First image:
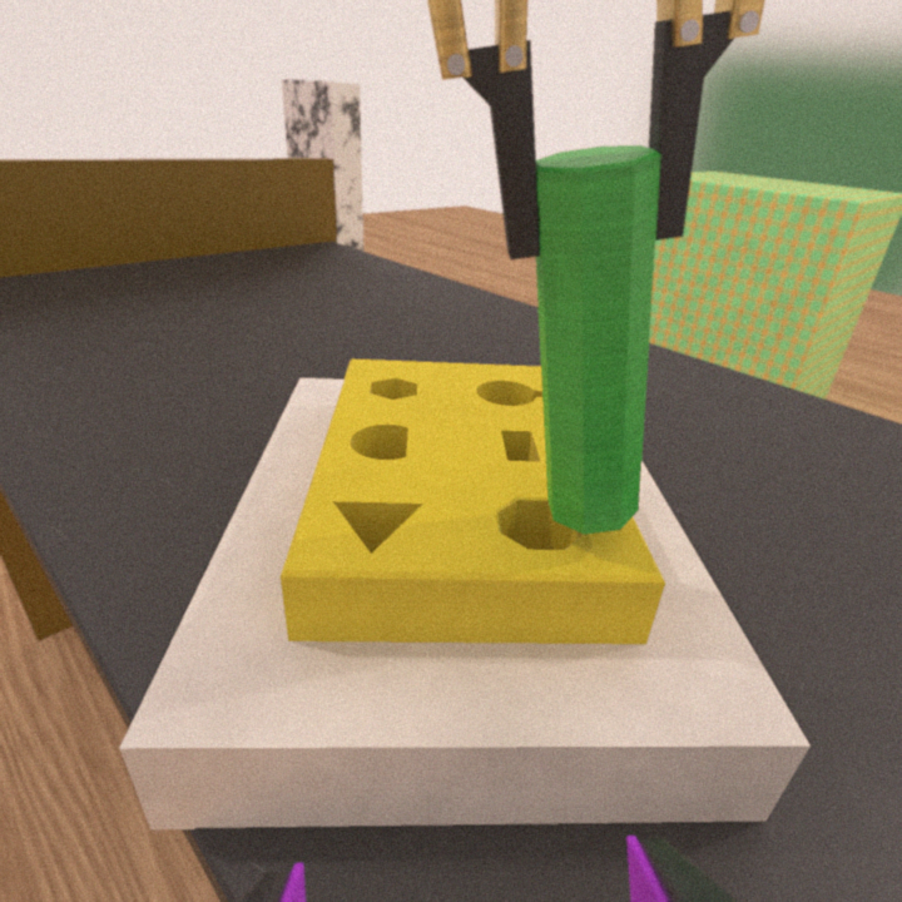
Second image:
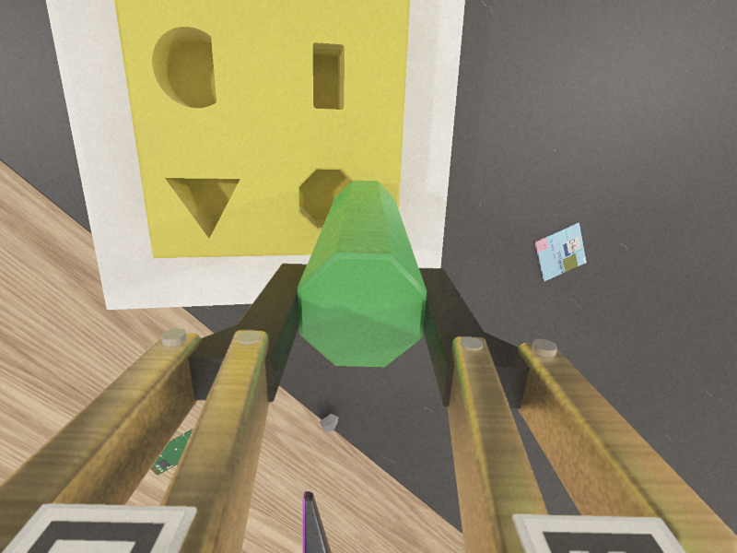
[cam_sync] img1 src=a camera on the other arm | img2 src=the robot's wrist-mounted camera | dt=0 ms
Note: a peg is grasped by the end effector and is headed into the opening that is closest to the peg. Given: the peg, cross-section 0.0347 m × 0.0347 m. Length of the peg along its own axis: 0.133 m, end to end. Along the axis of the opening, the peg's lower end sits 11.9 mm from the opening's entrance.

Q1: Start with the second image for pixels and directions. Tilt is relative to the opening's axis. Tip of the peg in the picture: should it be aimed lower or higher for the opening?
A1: lower
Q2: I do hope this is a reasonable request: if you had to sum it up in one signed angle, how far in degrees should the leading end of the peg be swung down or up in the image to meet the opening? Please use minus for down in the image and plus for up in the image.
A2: -3°
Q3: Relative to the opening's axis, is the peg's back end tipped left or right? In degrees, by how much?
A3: left, 11°
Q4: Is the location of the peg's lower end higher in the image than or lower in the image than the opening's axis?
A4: lower
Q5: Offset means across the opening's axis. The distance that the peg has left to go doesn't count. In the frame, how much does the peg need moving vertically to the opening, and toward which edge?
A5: 5.0 mm, toward the top edge
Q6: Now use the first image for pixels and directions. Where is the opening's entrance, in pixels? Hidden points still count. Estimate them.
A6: (539, 521)
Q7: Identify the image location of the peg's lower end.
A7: (591, 506)
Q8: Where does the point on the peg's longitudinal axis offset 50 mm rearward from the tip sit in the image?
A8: (592, 402)
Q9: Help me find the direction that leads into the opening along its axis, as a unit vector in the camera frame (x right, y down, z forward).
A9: [-0.06, 0.86, 0.50]
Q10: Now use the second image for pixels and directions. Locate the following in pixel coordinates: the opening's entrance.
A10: (329, 199)
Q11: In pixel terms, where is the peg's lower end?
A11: (364, 210)
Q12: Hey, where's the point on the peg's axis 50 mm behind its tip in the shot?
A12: (364, 233)
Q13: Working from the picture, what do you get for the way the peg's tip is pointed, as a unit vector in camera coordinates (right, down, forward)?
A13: [0.00, -0.37, 0.93]
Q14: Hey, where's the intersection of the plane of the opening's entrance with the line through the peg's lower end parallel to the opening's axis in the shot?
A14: (361, 207)
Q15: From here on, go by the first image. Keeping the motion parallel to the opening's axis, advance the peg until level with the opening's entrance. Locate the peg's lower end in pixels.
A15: (587, 529)
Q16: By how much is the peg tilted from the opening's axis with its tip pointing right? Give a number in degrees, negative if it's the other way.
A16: +9
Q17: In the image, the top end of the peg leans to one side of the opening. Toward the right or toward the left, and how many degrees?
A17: Toward the left, 9°
